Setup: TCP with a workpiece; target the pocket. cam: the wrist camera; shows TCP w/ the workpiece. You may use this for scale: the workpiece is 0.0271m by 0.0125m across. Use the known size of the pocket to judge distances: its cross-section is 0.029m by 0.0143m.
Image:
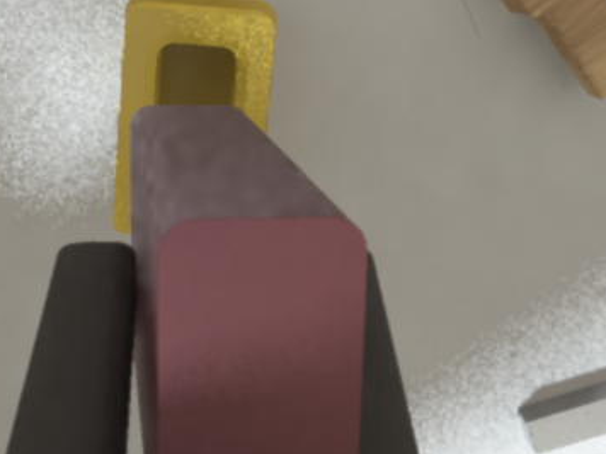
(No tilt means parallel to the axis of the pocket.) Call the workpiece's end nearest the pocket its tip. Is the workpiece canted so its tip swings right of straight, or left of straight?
Left
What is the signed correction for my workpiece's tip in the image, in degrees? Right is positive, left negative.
6°
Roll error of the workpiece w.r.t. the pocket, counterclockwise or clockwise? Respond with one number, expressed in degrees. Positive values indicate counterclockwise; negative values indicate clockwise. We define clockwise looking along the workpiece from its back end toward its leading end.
4
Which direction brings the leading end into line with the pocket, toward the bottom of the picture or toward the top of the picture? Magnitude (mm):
0.4 mm down
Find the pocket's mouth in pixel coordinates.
(191, 127)
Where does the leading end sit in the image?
(188, 231)
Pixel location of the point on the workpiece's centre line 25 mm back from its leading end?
(213, 302)
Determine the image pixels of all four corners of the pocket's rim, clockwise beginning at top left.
(157, 42), (239, 48), (225, 210), (145, 204)
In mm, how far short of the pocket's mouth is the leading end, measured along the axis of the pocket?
Hard to tell when looking along the axis: roughly 62 to 82 mm. A look from the side would help.
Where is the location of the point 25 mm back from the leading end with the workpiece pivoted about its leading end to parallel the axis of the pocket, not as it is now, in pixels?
(183, 302)
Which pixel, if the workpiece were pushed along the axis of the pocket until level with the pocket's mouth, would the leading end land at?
(197, 125)
